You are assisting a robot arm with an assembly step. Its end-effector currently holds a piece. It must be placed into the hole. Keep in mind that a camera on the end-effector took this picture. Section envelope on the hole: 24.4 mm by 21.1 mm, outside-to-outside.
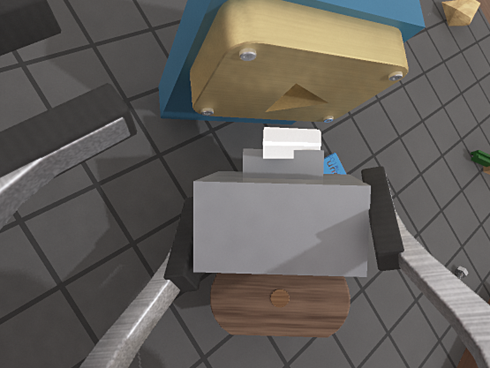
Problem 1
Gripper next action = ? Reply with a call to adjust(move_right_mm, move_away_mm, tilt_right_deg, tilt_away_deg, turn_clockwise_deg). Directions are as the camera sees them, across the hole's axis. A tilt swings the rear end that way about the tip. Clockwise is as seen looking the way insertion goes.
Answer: adjust(5.8, -5.5, 9, -16, 29)
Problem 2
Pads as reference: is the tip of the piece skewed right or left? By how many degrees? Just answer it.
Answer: 12 degrees right
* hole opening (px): (296, 100)
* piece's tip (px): (284, 128)
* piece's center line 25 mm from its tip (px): (282, 195)
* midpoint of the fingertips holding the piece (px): (282, 192)
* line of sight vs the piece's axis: 88 degrees
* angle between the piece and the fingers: 49 degrees
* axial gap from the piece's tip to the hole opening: 8.1 mm
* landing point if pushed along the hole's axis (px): (281, 108)
